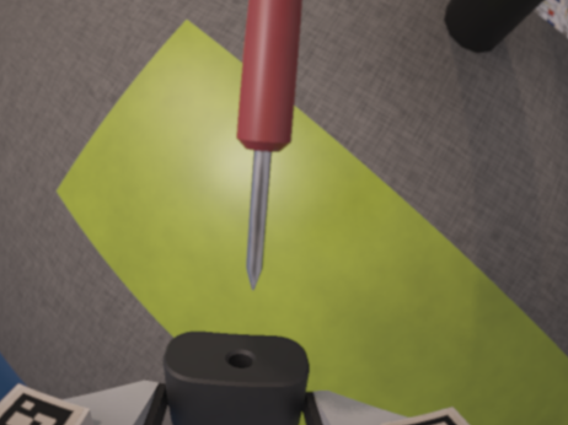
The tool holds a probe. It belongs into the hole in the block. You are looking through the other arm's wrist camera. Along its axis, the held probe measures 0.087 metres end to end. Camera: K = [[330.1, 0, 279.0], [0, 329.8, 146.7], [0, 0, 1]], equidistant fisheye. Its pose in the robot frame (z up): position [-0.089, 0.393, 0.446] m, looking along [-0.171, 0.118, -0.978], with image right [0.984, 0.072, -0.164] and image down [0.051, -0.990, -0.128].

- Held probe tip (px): (253, 289)
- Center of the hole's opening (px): (240, 358)
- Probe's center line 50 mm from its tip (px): (270, 55)
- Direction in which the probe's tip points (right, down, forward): [-0.08, 0.99, 0.07]
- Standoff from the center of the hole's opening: 22 mm
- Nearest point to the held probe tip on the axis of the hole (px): (244, 285)
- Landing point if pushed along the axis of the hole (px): (248, 363)
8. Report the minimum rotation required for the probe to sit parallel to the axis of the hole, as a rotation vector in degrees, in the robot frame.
[-1, 0, 0]
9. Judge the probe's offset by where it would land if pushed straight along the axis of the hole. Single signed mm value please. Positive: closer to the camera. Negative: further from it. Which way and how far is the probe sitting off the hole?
2
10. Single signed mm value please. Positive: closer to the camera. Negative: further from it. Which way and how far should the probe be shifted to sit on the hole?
-2
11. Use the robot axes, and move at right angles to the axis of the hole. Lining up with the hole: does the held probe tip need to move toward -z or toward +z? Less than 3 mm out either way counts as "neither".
neither
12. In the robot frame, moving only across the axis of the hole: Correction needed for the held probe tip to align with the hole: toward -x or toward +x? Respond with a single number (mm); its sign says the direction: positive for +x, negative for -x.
-2
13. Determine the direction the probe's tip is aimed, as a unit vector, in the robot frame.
[-0.04, -0.98, -0.18]
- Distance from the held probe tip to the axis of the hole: 3 mm
